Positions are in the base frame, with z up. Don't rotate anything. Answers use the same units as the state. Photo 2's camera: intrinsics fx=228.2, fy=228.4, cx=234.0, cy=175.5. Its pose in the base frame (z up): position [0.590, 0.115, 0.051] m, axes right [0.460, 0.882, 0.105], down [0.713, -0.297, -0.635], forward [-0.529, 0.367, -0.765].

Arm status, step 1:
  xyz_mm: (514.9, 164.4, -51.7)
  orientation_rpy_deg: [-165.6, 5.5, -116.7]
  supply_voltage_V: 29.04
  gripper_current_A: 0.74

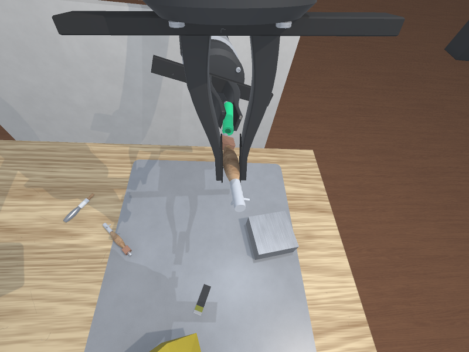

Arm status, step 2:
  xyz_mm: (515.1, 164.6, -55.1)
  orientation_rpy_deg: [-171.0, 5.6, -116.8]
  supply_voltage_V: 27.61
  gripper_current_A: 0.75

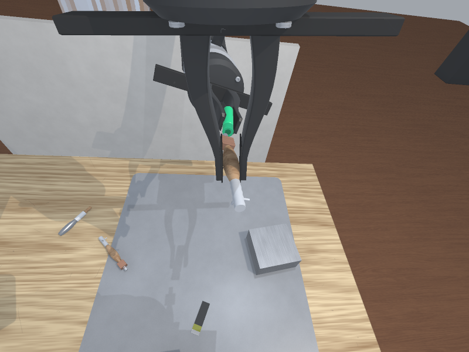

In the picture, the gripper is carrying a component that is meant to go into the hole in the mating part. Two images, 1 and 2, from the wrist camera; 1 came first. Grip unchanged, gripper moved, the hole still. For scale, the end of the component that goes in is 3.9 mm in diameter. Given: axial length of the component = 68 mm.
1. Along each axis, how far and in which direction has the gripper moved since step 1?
(0.2, 0.2, -3.4)
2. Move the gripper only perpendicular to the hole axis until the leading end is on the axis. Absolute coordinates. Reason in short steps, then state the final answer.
Now at (515.1, 164.6, -55.1)
Move by (1.1, 1.7, -1.2)
x: 515.1 + 1.1 = 516.2
y: 164.6 + 1.7 = 166.3
z: -55.1 - 1.2 = -56.3
Final answer: (516.2, 166.3, -56.3)
